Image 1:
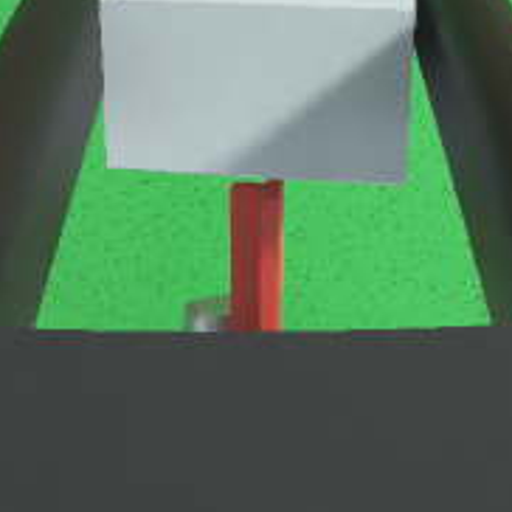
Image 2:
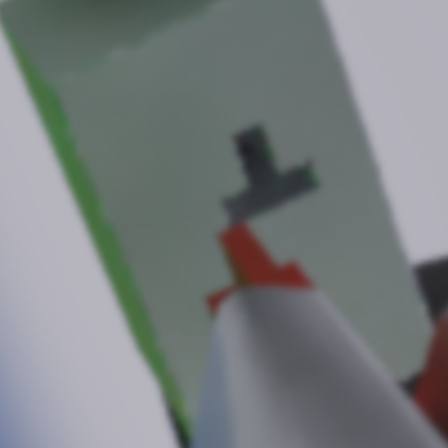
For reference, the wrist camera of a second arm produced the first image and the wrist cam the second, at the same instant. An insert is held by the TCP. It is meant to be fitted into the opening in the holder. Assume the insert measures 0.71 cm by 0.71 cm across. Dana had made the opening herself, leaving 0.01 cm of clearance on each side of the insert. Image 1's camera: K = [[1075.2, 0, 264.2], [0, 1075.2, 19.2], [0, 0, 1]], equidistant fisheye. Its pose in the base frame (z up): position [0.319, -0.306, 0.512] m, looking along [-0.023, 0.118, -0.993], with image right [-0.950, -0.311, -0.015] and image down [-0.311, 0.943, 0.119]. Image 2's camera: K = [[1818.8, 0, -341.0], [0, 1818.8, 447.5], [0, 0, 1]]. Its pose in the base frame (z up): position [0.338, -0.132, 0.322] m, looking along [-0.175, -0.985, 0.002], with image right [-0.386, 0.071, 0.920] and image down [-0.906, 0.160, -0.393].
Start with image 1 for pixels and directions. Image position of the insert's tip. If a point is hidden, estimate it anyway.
x=256, y=184

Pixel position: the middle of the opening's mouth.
x=227, y=150

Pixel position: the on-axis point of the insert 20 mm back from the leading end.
x=255, y=306

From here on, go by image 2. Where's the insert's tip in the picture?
x=242, y=264

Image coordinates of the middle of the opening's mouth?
x=261, y=170

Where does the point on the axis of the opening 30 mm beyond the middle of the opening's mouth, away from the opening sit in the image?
x=414, y=337

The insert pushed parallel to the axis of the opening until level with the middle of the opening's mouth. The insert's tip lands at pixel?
x=215, y=229

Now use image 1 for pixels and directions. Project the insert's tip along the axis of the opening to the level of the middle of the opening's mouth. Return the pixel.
x=256, y=138

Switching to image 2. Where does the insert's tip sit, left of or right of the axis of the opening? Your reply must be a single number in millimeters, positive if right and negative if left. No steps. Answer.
-2.9

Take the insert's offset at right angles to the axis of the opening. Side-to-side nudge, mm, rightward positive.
2.9 mm

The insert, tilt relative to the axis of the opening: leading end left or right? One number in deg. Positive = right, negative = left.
1

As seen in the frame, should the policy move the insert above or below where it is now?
Above

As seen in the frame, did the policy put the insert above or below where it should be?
Below
